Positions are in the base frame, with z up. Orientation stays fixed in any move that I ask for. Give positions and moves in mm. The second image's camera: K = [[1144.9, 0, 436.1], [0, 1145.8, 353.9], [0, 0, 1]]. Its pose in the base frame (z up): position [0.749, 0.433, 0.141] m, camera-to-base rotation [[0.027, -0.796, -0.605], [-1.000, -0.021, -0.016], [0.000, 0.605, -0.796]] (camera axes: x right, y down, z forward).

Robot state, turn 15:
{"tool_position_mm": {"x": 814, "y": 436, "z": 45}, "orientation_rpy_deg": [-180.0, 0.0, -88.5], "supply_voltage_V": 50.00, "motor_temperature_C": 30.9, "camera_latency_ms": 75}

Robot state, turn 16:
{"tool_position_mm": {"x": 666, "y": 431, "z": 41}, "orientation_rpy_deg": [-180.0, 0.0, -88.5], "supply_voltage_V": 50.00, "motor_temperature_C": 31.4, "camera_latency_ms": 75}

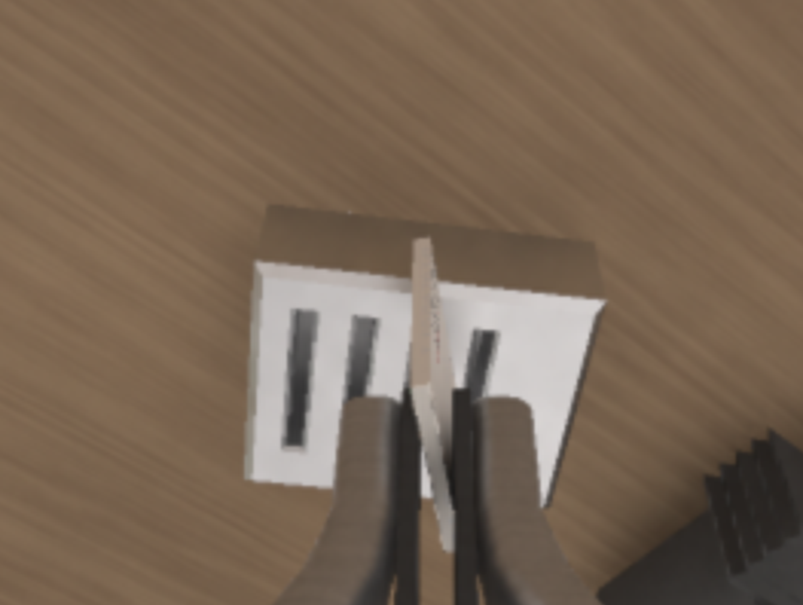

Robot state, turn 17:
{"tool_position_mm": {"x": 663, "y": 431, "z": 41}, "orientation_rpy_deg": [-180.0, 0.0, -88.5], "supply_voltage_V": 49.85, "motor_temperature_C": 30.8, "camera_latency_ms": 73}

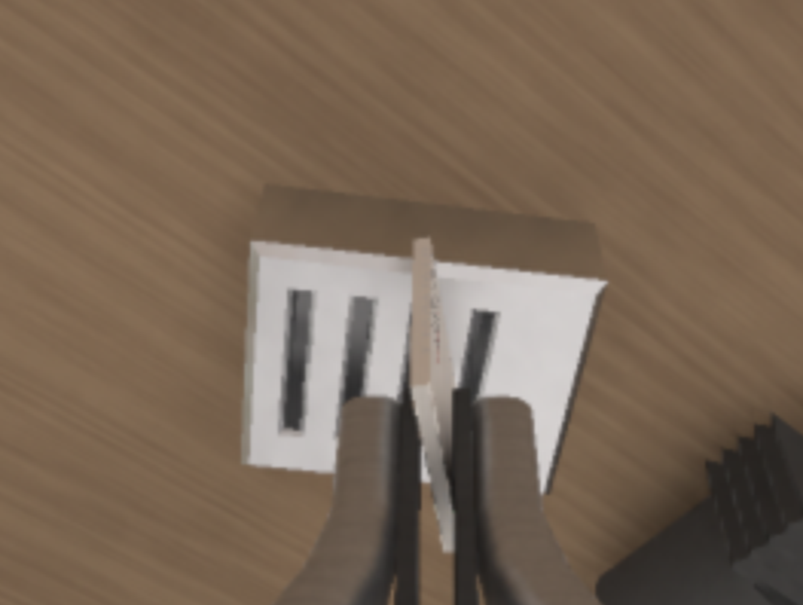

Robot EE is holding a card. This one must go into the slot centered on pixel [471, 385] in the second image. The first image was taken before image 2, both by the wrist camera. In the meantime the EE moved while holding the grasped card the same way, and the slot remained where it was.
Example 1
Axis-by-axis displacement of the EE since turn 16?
{"x": -3, "y": 0, "z": 0}

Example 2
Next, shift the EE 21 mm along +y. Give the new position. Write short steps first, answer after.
Now at {"x": 663, "y": 431, "z": 41}
Move by {"x": 0, "y": 21, "z": 0}
x: 663 + 0 = 663
y: 431 + 21 = 452
z: 41 + 0 = 41
Final answer: {"x": 663, "y": 452, "z": 41}

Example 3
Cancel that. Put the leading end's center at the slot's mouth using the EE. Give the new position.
{"x": 651, "y": 426, "z": 40}
